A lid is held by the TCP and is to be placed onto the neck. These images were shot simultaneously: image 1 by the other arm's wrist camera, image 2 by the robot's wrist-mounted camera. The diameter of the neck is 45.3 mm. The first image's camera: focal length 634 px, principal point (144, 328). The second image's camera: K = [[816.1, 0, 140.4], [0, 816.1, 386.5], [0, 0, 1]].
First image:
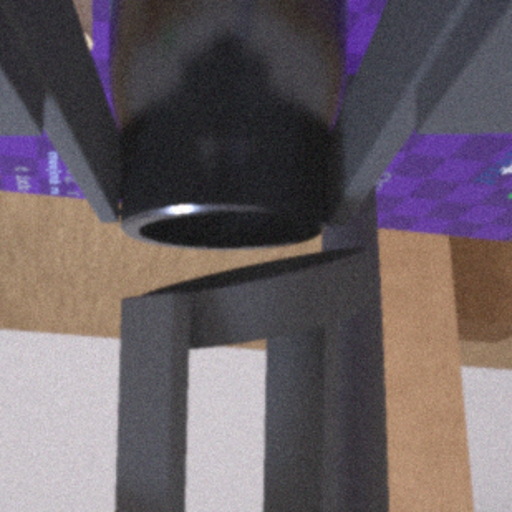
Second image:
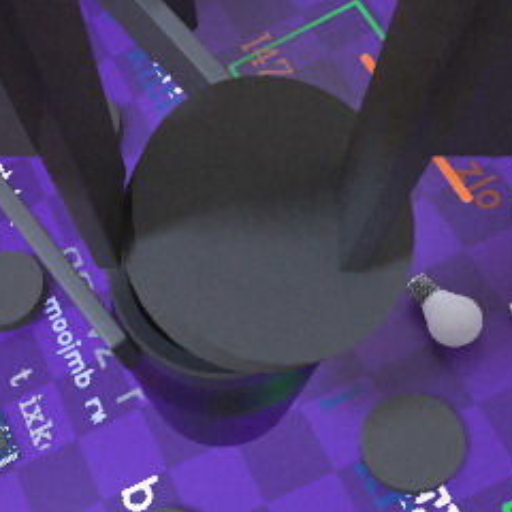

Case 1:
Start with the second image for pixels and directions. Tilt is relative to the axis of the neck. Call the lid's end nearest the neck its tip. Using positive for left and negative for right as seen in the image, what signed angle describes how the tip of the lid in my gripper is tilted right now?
17°
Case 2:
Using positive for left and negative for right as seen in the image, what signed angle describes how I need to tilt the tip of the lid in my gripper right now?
-17°
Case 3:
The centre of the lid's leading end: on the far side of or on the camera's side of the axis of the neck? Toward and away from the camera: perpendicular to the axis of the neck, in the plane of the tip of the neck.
Far side
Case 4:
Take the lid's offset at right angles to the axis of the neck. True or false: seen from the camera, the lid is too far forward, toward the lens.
False
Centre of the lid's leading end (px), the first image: (249, 271)
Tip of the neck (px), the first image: (220, 233)
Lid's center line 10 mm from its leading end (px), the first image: (258, 315)
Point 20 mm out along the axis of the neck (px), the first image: (218, 323)
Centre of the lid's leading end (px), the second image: (256, 236)
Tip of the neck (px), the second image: (221, 263)
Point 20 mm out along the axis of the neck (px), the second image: (221, 228)
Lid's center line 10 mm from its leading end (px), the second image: (275, 219)
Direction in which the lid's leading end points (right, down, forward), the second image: [-0.21, 0.13, 0.97]
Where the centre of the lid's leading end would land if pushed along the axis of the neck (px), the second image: (254, 250)
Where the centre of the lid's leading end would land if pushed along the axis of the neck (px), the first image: (249, 235)
